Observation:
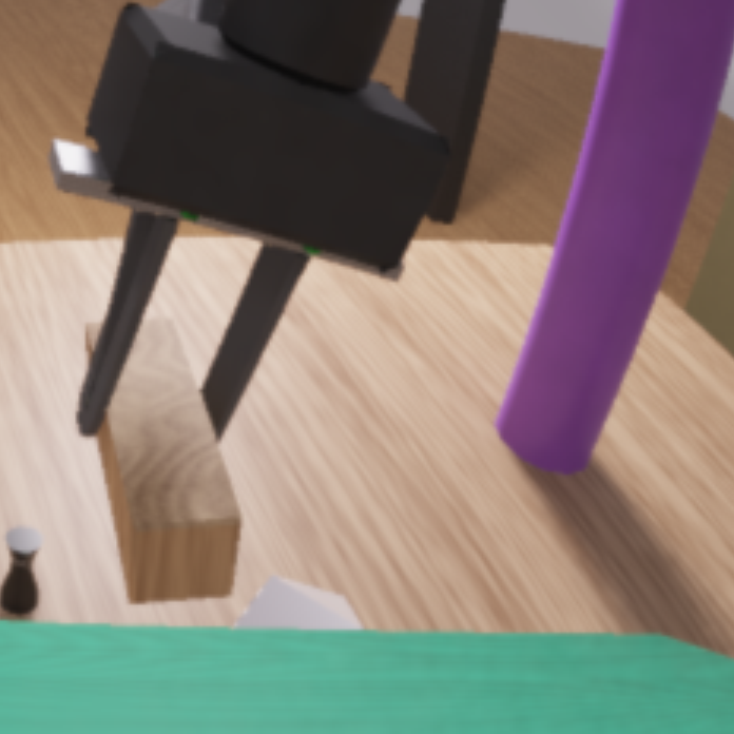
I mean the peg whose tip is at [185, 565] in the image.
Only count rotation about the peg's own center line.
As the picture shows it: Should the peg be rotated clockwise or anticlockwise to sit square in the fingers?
Clockwise
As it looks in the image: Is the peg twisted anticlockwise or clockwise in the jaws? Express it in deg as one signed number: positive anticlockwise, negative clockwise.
18.2
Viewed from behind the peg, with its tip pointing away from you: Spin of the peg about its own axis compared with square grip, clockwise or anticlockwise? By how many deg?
18.2° clockwise
